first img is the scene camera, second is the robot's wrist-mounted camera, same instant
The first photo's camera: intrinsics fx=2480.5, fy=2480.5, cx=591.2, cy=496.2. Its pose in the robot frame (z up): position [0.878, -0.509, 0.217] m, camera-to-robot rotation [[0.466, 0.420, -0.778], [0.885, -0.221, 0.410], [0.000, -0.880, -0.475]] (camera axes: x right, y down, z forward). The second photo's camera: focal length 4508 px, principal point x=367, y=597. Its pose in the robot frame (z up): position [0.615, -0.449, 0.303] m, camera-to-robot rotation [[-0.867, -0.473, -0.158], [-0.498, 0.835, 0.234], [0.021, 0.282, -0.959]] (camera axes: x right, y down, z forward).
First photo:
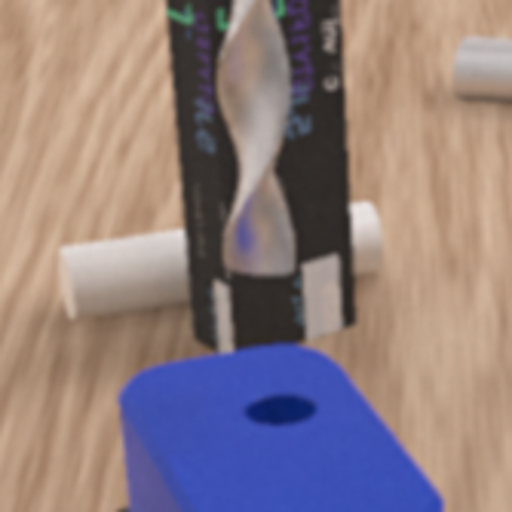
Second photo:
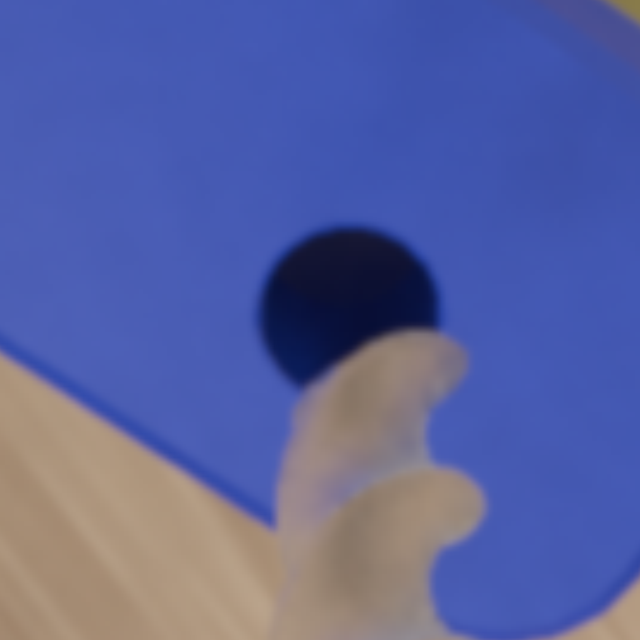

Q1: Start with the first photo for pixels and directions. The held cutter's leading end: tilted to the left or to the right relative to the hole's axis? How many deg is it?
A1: left, 2°

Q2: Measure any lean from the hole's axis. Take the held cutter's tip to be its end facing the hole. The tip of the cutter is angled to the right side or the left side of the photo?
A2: It is angled to the left side.

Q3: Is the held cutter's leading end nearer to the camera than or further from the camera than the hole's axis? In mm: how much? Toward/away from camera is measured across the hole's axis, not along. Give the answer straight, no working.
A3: 0 mm
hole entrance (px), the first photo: x=280, y=408
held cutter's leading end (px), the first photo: x=259, y=268
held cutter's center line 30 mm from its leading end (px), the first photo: x=252, y=52
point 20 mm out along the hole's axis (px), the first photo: x=271, y=275
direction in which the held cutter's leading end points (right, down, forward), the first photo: [-0.03, 0.88, 0.47]
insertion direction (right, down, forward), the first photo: [0.00, 0.88, 0.47]
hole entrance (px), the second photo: x=349, y=316
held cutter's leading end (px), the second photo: x=380, y=389
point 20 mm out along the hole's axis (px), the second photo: x=356, y=404
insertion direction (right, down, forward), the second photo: [-0.02, -0.28, 0.96]
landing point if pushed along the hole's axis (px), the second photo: x=371, y=297
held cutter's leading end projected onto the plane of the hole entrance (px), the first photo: x=269, y=409

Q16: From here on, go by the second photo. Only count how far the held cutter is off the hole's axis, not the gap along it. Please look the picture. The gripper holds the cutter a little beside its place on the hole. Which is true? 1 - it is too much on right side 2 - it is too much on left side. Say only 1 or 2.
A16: 1
